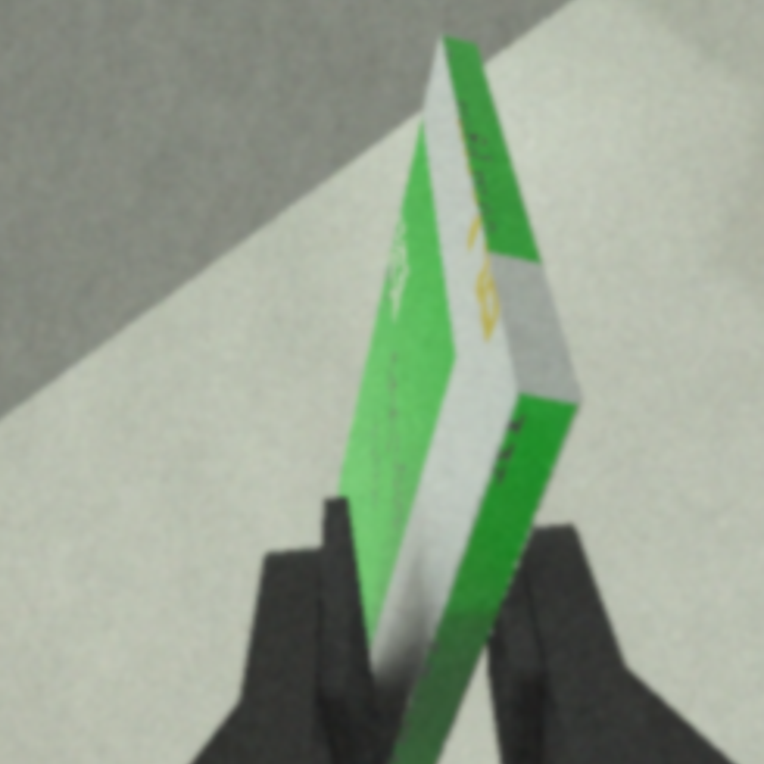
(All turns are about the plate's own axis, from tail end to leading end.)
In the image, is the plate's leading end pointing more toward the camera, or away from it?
Away
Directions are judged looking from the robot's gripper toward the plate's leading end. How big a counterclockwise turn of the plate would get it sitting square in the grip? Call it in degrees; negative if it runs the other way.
18
